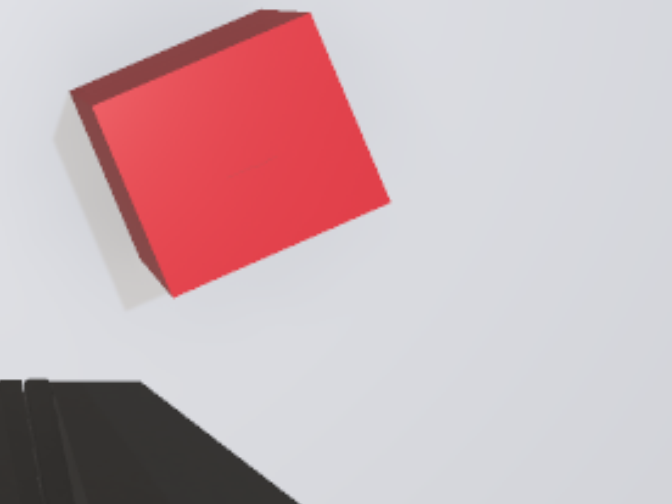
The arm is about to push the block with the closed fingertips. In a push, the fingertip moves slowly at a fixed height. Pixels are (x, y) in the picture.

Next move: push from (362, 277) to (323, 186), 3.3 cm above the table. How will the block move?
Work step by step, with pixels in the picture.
In the picture, it goes mostly up.
The center of mass is at (219, 143). Projected to the push's height, it's at (236, 152).
The push's line passes right of the center of mass.
Pushing up, right of the center of mass, turns it counterclockwise.
Answer: It slides, and turns counterclockwise by about 15° (seen from above).
